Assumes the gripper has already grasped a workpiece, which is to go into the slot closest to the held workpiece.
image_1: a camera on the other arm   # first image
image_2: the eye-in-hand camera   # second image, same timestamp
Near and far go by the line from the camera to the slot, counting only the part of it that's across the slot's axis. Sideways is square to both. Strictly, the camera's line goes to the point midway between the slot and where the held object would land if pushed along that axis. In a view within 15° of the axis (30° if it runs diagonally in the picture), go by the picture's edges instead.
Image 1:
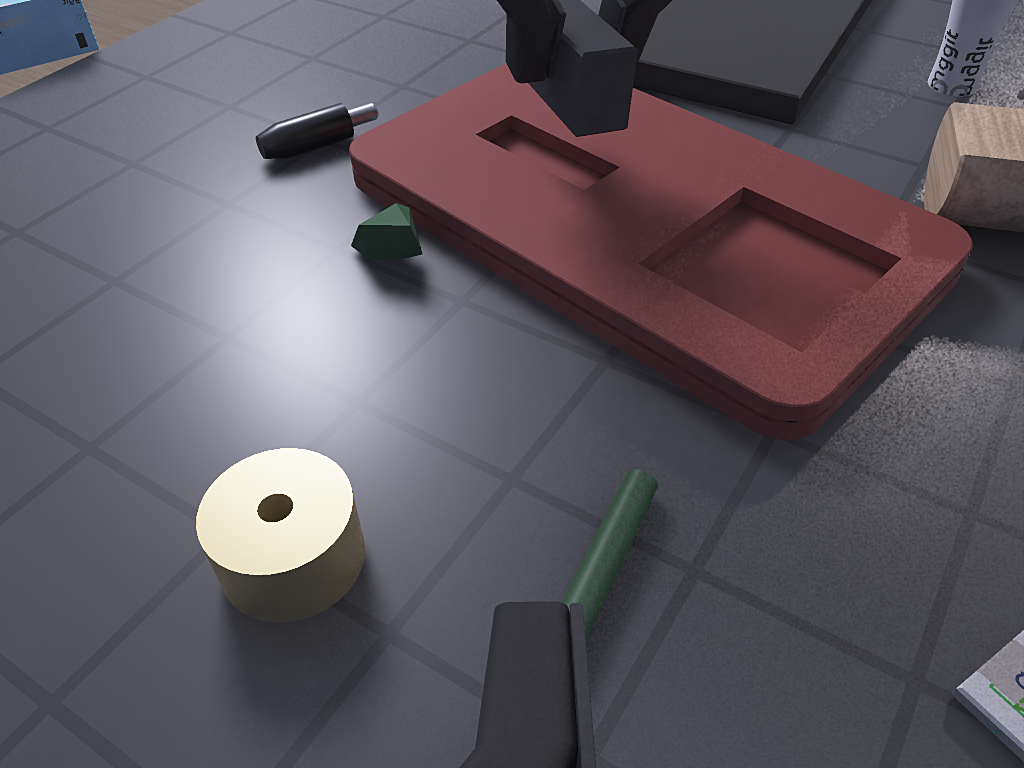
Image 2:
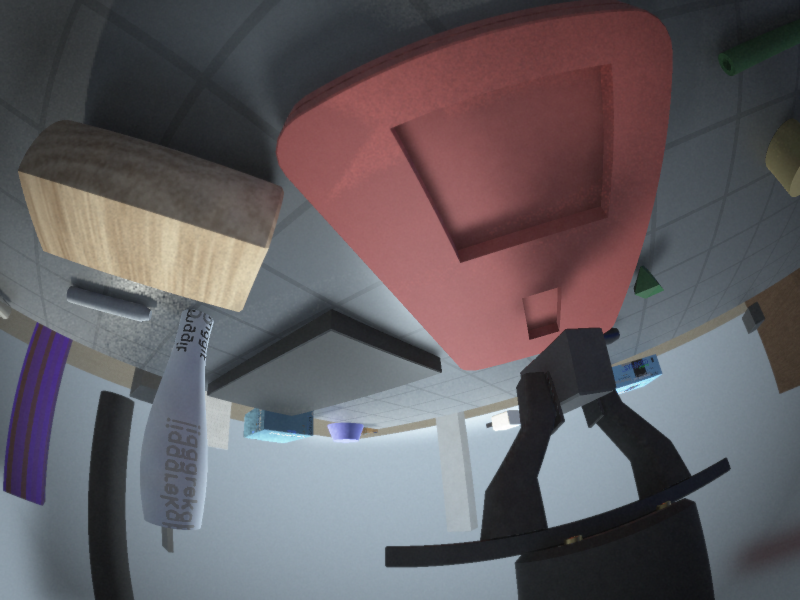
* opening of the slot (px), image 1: (545, 150)
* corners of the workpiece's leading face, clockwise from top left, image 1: (518, 72), (561, 66), (623, 129), (576, 137)
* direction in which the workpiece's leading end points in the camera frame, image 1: [-0.03, 0.73, 0.68]
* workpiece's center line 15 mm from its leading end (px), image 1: (572, 46)
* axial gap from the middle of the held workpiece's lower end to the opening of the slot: 19.4 mm
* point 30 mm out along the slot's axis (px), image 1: (547, 54)
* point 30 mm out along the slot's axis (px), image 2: (562, 382)
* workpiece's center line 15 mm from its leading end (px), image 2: (563, 389)
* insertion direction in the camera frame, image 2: [-0.07, -0.84, 0.53]

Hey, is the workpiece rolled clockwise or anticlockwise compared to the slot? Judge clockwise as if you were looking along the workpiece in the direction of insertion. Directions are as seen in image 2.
clockwise

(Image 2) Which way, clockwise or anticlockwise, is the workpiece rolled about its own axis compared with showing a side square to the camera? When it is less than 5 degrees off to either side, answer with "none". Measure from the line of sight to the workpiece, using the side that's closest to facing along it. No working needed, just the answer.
clockwise
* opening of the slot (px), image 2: (543, 317)
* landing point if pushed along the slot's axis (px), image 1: (566, 160)
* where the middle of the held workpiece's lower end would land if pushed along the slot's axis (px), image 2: (543, 308)
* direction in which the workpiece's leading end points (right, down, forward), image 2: [-0.01, -0.86, 0.51]

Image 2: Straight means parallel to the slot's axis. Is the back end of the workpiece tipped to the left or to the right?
left
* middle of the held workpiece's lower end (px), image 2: (556, 351)
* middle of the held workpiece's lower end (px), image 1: (568, 99)

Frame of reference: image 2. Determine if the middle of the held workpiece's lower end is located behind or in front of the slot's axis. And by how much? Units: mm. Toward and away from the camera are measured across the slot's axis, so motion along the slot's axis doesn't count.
8.2 mm in front
